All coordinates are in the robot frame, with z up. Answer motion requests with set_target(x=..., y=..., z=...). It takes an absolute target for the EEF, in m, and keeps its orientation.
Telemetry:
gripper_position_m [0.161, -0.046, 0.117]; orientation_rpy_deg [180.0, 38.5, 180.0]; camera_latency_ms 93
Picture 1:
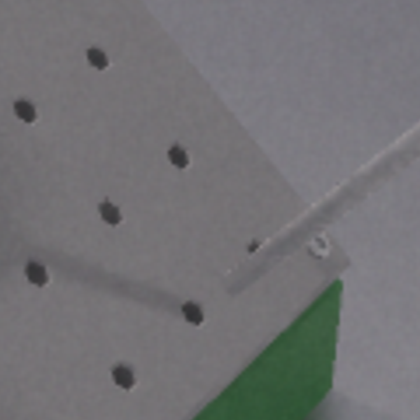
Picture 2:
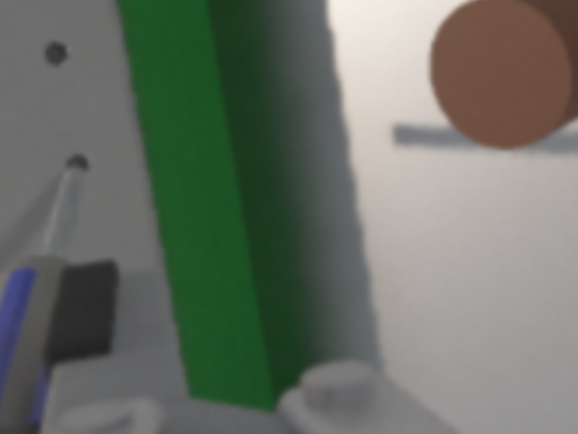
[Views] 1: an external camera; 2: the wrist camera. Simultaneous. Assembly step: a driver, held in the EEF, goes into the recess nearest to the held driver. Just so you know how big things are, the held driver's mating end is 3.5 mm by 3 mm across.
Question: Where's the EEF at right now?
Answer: [0.161, -0.046, 0.117]

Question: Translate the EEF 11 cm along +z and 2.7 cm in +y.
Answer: set_target(x=0.161, y=-0.019, z=0.227)
